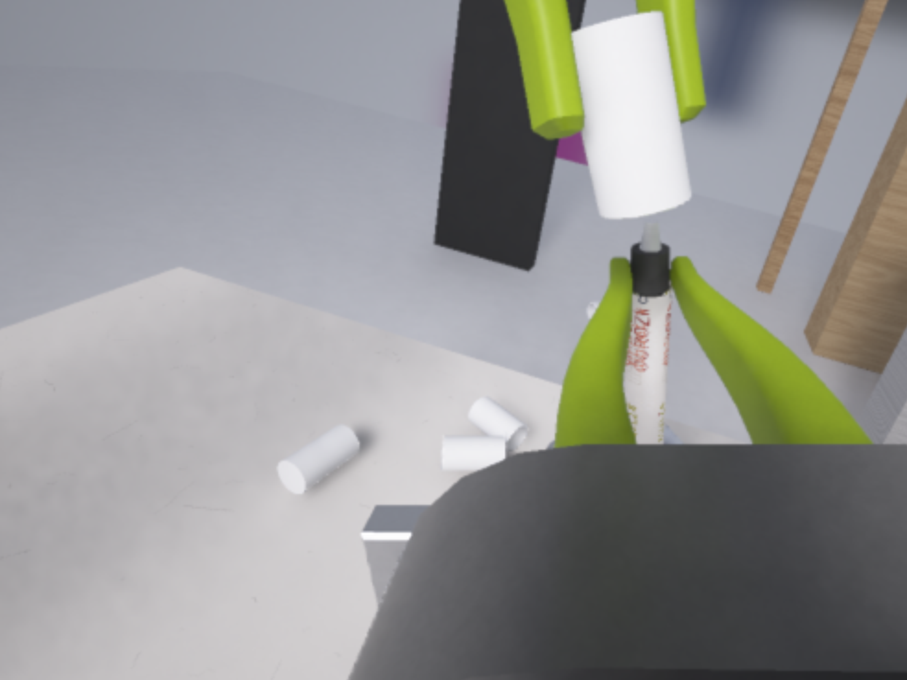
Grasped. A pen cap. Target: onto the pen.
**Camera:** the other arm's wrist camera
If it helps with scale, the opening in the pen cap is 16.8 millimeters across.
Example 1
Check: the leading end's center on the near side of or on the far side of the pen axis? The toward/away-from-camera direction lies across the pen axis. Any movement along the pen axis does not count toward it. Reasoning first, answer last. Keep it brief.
Leading end at (645, 205), pen at (651, 221)
Gap along the axis ≈ 26.0 mm
Pushed straight on, it lands at (641, 315)
Its miss has a component of 90.2 px to the near side
Scale that way ≈ 1.28 px/mm
Offset = 90.2 / 1.28 = 70.5 mm
Final answer: Near side
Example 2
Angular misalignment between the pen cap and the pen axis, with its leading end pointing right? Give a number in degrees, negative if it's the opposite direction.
+12
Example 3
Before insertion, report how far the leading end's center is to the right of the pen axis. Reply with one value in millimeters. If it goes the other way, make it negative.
-1.9
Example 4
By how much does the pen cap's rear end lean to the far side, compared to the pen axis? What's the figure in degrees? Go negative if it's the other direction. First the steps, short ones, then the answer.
If it were straight, the pen cap would be seen about 74° from end-on
It's seen about 78° from end-on
Its rear end leans 78 - 74 = 4° to the far side, so its leading end points to the near side
Final answer: +4
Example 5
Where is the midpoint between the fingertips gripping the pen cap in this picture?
(623, 128)
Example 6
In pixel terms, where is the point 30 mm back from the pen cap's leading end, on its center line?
(615, 51)
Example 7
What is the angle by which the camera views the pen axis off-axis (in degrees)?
72 degrees
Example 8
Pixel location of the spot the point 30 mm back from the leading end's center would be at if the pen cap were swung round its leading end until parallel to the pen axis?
(650, 46)
